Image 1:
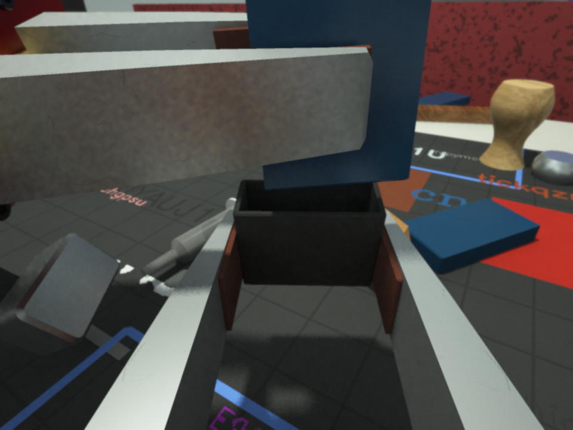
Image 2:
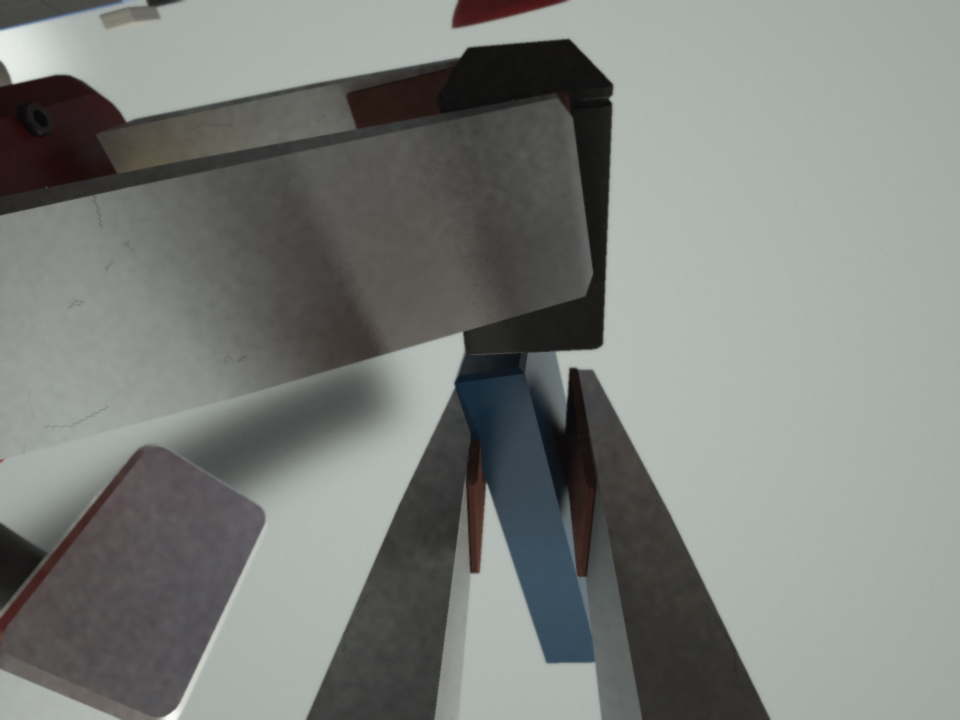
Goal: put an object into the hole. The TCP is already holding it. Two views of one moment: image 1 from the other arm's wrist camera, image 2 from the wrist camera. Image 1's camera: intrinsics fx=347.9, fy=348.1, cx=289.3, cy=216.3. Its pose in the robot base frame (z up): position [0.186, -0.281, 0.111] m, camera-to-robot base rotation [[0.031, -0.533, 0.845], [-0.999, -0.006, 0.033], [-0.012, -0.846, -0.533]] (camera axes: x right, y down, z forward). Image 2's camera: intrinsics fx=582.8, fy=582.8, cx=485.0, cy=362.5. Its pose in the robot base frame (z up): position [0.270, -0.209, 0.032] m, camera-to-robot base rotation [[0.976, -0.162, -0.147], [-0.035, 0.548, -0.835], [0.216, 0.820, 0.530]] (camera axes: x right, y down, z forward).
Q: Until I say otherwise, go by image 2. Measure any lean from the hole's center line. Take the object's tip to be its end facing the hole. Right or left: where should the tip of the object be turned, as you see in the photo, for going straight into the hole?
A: right

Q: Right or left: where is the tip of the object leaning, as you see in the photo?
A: left

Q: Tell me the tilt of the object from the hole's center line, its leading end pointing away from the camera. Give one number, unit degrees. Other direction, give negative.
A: 3.1

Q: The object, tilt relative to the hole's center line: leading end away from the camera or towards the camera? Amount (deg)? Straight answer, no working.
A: 3.1° away

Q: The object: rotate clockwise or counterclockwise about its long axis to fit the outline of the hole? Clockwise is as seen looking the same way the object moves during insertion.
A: clockwise

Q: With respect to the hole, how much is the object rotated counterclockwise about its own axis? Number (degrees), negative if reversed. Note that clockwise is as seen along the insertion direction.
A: 5.5

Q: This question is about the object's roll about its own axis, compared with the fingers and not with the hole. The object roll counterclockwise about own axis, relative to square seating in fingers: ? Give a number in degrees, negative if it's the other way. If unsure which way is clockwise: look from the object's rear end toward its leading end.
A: 5.0

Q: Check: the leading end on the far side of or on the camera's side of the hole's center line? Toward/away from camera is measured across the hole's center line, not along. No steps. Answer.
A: far side

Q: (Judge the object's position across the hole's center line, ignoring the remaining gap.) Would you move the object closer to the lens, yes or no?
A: Yes

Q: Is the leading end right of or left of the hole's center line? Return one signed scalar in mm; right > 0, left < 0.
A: -4.4
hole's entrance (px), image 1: (308, 196)
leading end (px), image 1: (333, 177)
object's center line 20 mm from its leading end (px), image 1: (334, 88)
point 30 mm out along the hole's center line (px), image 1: (312, 79)
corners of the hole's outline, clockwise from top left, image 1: (245, 181), (372, 182), (380, 212), (238, 211)
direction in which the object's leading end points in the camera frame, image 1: [0.06, 0.86, 0.50]
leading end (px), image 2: (501, 318)
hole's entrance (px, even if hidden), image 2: (529, 280)
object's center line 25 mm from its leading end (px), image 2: (533, 442)
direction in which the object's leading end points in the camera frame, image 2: [-0.24, -0.84, -0.49]
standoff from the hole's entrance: 8.8 mm
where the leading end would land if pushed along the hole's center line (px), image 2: (497, 266)
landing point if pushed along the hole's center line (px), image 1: (331, 207)
